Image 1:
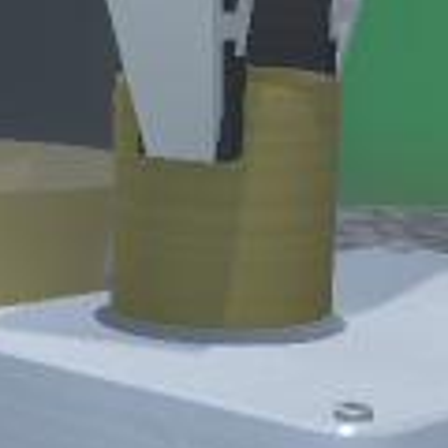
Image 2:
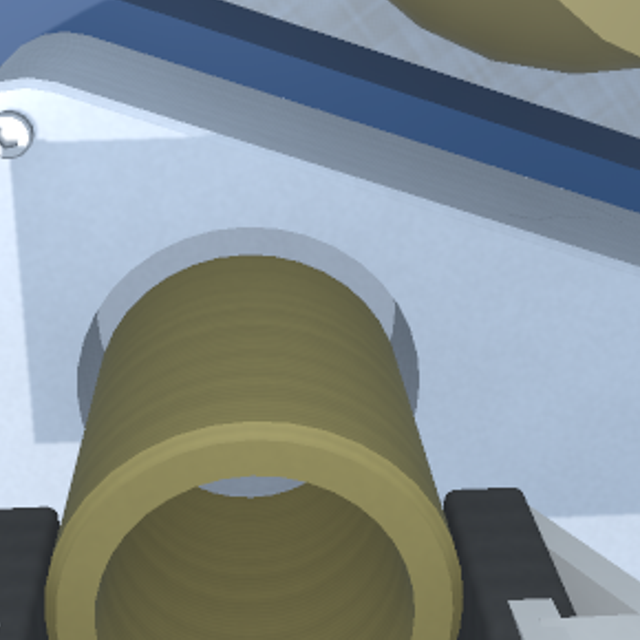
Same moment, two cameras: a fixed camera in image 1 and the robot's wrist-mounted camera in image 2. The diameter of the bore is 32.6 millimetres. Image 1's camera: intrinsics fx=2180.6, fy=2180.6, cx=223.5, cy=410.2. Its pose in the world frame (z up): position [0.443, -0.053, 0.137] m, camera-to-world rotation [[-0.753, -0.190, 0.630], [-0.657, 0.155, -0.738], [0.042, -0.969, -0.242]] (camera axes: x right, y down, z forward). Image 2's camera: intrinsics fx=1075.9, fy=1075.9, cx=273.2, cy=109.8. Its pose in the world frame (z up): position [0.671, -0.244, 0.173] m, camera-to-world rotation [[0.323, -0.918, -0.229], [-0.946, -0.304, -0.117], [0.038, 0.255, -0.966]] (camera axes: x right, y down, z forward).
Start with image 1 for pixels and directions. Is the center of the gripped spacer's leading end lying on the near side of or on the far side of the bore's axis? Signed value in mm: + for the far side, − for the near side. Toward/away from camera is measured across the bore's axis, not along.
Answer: 0.0
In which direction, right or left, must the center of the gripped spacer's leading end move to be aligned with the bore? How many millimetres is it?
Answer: 0.0 mm
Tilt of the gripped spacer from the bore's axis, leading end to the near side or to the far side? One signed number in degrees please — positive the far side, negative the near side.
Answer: 0
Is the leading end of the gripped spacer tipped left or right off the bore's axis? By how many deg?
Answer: 1° right
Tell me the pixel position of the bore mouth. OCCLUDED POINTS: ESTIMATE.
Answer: [220, 318]
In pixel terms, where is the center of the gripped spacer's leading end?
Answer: [221, 306]
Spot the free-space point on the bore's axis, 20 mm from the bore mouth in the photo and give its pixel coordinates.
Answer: [227, 163]
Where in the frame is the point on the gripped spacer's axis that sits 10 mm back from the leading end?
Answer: [223, 229]
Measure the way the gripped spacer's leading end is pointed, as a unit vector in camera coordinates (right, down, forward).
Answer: [-0.03, 0.97, 0.24]
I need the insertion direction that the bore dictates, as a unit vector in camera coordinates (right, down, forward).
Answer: [-0.04, 0.97, 0.24]
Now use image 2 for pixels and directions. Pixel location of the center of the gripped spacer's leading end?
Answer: [249, 396]
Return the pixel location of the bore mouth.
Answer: [249, 387]
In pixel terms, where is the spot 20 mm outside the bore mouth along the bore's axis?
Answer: [253, 518]
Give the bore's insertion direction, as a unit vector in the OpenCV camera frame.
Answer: [-0.04, -0.25, 0.97]
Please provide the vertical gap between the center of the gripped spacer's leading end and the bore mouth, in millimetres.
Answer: 1.6
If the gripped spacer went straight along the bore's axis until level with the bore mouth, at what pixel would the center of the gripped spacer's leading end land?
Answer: [249, 387]
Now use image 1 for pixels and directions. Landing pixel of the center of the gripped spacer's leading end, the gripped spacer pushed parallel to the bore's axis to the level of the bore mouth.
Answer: [220, 318]
